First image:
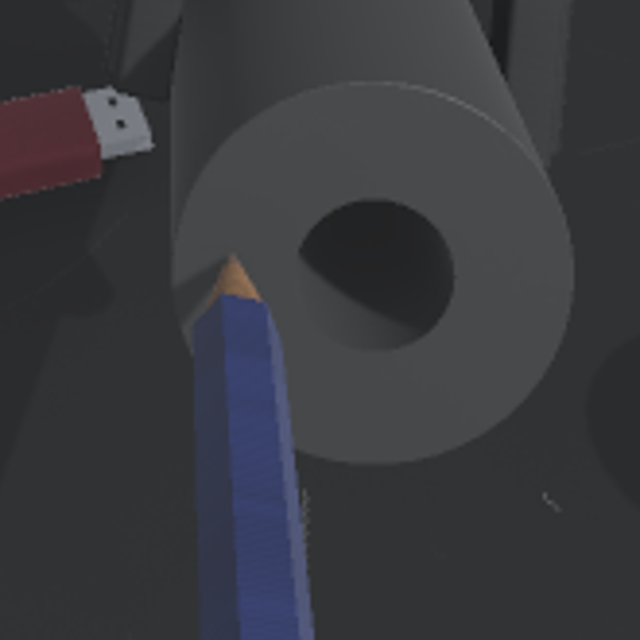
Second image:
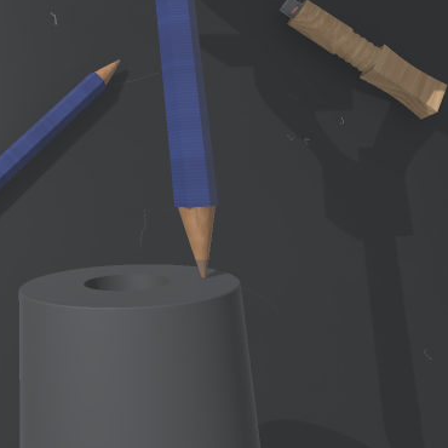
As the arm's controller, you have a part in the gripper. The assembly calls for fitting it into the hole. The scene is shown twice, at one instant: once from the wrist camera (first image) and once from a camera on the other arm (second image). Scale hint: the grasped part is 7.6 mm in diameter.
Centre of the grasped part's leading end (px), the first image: (231, 258)
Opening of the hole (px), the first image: (374, 275)
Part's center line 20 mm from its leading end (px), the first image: (241, 398)
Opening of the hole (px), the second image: (126, 281)
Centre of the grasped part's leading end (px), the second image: (203, 277)
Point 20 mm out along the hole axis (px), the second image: (118, 160)
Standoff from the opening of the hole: 0.2 mm
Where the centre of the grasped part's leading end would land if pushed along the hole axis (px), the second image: (203, 278)
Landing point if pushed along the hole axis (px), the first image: (231, 257)
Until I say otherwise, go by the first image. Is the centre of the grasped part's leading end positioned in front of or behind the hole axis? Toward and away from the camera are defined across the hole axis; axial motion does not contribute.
In front
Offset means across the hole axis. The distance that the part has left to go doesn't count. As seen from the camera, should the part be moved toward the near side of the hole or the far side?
far
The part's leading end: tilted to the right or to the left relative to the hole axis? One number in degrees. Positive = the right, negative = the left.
0
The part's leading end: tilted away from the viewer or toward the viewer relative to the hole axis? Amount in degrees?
0°
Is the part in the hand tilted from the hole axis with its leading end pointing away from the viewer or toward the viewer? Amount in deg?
0°
